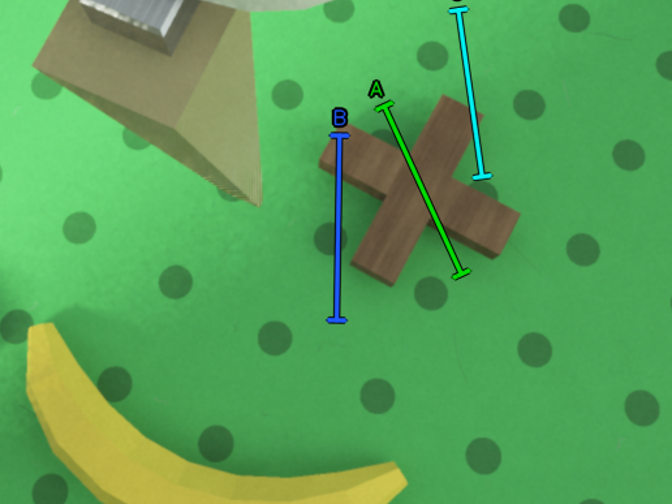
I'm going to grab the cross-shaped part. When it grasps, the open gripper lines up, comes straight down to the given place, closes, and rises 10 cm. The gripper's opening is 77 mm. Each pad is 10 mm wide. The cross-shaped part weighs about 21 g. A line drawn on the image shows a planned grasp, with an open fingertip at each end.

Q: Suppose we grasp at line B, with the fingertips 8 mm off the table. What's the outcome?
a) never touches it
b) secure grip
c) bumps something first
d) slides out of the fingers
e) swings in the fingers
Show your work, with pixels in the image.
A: Open fingertips: (336, 320) and (339, 135)
Way in: a finger hits the cross-shaped part at (334, 132).
Answer: c
